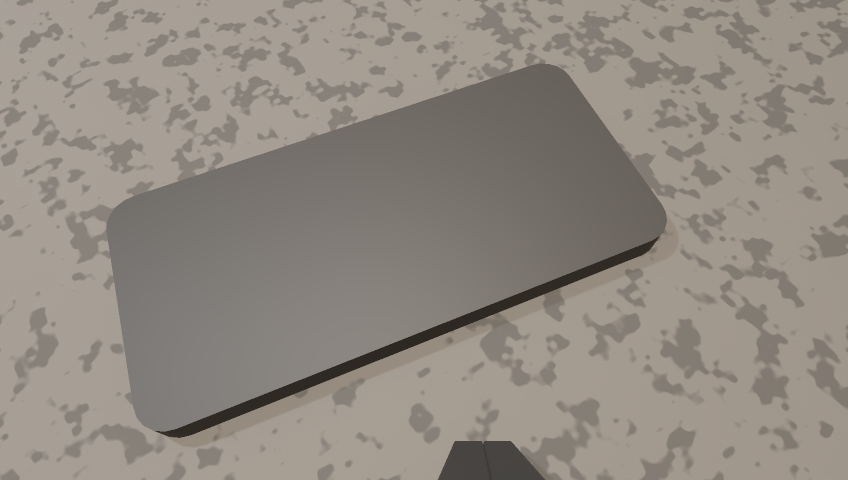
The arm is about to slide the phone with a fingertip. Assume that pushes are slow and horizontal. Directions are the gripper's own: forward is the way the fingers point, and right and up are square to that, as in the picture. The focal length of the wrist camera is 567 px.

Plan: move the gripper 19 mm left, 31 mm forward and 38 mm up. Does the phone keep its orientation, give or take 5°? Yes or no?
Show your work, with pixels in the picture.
The push goes from (482, 454) to (407, 272).
In the picture, it goes mostly up.
The center of mass is at (384, 225).
The push's line passes through the center of mass.
Pushing up, through the center of mass, slides it with almost no turn.
Answer: Yes

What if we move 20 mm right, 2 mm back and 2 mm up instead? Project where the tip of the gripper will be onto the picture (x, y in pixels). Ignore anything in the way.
(565, 449)
